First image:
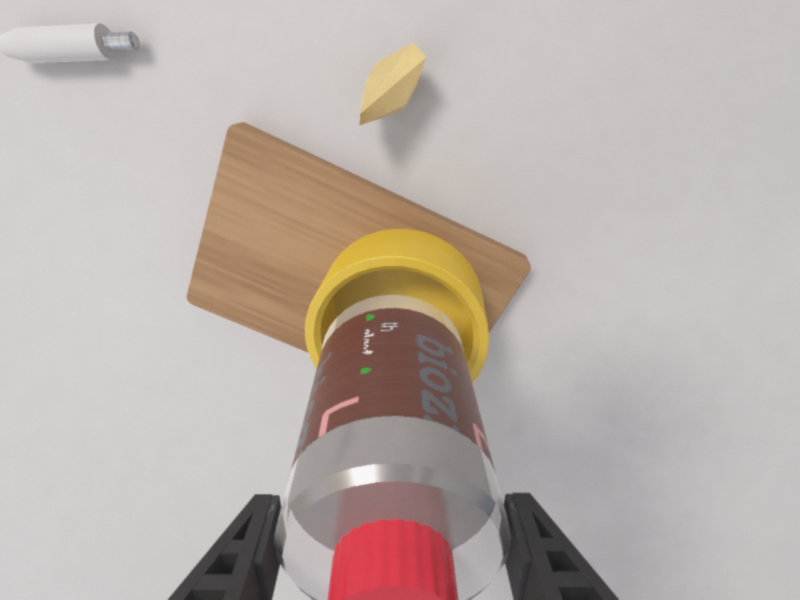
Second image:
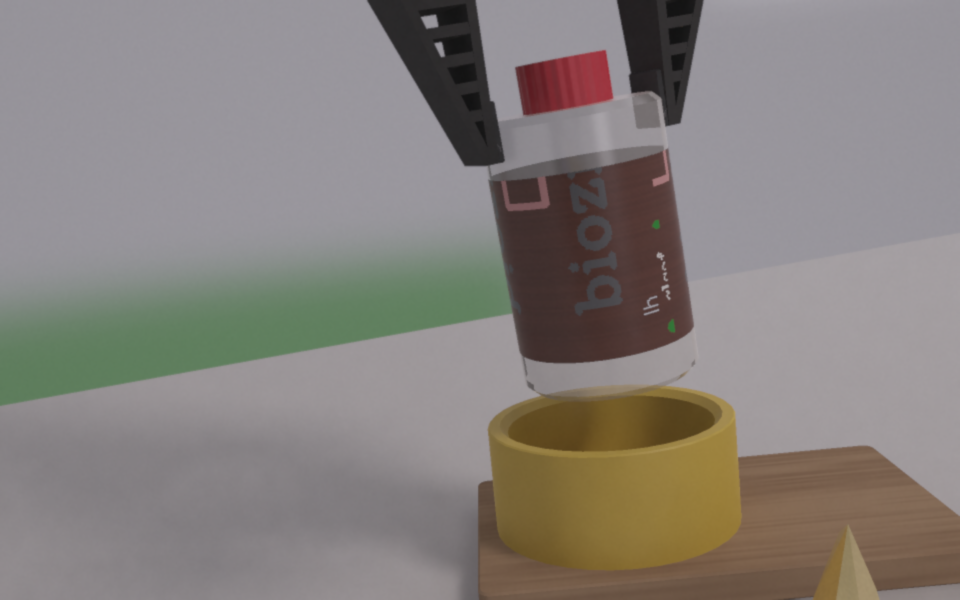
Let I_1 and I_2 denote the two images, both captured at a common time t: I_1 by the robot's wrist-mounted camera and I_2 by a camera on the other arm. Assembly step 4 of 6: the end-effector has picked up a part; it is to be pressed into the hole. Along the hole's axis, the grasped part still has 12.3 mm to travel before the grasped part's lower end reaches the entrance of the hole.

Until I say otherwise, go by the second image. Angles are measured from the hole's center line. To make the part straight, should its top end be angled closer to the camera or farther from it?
It should be angled farther from the camera.
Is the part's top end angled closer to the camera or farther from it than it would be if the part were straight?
It's angled closer to the camera.
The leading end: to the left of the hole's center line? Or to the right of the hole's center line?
Right
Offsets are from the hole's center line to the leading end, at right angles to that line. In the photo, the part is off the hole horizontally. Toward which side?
The right side
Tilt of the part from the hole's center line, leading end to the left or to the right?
Right
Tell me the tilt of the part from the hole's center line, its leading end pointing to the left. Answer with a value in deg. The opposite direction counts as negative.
-5
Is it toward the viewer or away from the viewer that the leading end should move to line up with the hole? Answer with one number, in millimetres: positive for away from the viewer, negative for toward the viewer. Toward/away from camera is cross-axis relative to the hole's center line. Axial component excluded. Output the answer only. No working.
2.7
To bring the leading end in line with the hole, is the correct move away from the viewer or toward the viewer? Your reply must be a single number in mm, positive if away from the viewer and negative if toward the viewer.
2.7
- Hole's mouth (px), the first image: (395, 342)
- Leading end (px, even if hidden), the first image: (392, 354)
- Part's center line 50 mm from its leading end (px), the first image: (392, 473)
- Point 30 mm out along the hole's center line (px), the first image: (386, 396)
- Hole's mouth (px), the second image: (609, 416)
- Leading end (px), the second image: (611, 374)
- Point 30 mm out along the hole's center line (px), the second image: (600, 307)
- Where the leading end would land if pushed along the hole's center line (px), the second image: (615, 418)
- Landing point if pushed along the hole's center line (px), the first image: (395, 335)
